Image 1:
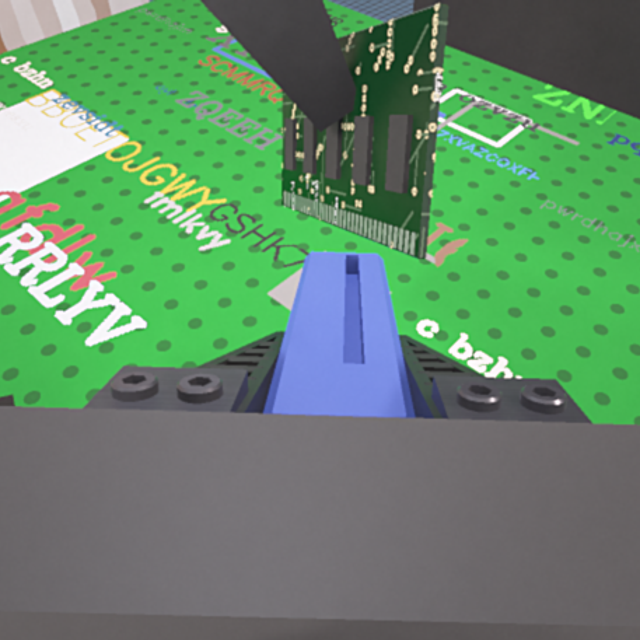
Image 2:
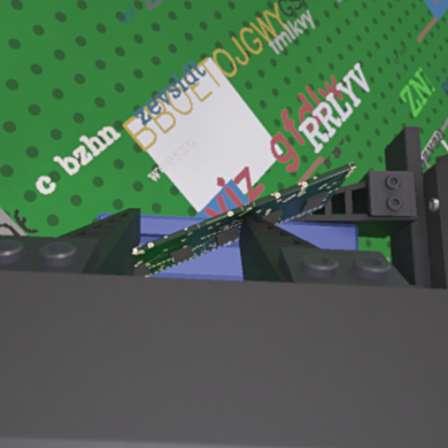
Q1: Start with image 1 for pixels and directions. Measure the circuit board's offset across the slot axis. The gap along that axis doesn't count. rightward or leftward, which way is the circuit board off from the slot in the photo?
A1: leftward

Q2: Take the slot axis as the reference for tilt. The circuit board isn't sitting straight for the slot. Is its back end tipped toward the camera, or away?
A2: Away

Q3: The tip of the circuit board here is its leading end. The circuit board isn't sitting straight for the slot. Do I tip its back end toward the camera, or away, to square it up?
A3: Toward

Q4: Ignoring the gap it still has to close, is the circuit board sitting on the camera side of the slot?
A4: Yes

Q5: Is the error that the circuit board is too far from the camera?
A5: No

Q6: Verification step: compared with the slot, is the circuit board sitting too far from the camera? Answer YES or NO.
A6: NO
